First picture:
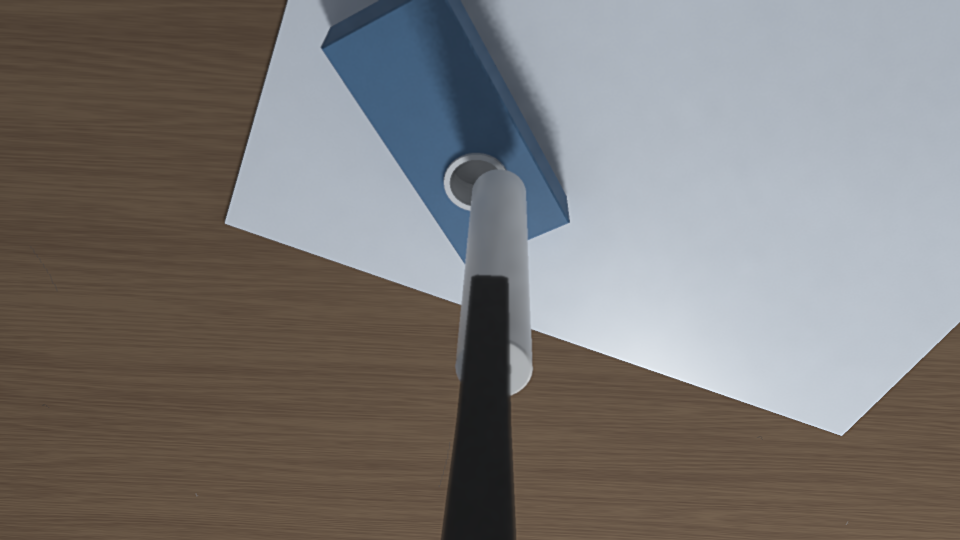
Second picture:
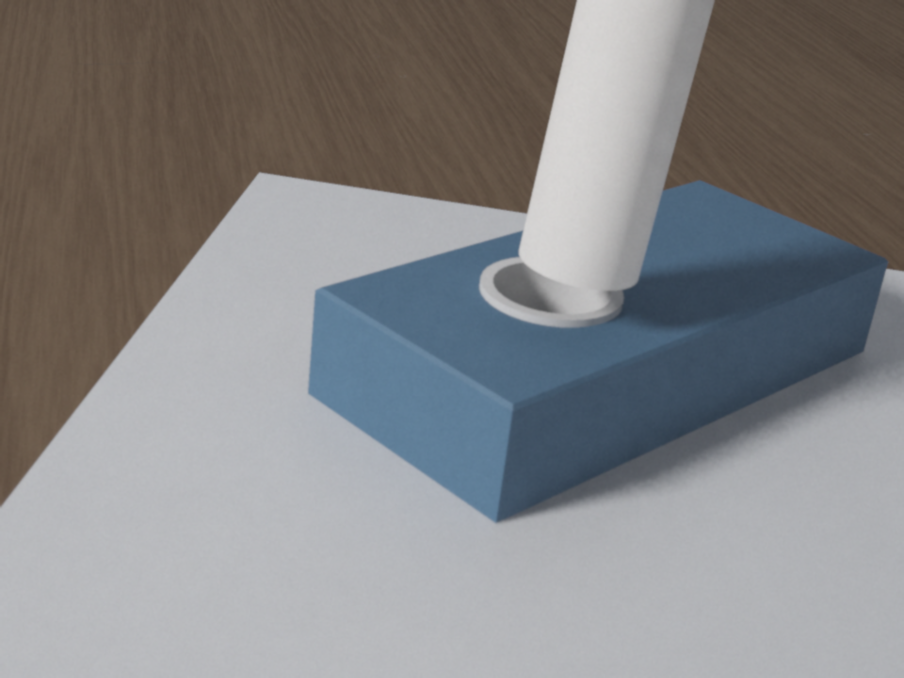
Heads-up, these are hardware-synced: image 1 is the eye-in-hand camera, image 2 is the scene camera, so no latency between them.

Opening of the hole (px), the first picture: x=476, y=183
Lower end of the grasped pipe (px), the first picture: x=499, y=194
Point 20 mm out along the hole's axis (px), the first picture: x=474, y=218
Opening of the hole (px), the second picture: x=552, y=286
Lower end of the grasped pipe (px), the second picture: x=578, y=264
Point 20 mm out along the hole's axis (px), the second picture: x=572, y=154
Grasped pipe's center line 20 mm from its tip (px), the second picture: x=614, y=124
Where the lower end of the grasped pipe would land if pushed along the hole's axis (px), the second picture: x=571, y=309
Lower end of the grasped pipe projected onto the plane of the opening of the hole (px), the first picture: x=499, y=182

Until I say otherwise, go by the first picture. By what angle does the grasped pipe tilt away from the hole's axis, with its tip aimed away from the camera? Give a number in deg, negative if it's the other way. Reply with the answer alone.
5

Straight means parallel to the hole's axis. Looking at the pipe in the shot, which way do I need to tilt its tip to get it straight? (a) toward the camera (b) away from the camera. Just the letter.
a

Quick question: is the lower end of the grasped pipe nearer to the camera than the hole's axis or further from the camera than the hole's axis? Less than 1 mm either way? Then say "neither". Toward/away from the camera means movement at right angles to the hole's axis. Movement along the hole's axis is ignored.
neither

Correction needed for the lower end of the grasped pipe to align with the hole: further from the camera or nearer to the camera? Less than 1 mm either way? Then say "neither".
neither

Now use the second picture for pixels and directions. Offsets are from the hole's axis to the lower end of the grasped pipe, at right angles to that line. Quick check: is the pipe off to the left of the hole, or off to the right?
It's off to the right.

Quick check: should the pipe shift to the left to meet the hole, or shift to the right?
It should shift to the left.
